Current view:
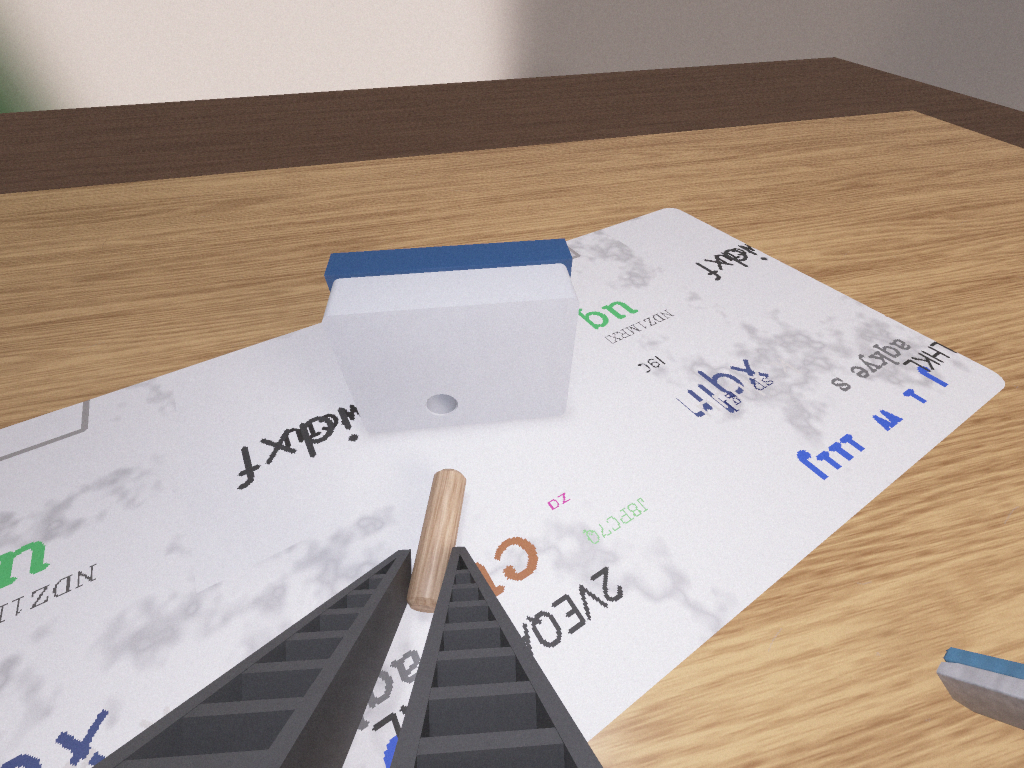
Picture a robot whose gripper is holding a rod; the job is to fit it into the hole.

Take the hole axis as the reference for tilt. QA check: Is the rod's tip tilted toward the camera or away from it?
The tip is tilted 3.7° toward the camera.
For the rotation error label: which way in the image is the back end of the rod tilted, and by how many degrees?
Left, 11.0°
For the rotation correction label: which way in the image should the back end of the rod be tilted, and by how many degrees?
Right, 11.0°
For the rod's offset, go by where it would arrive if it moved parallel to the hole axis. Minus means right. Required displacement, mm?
3.7 mm
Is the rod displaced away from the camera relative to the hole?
Yes
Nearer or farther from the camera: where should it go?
nearer
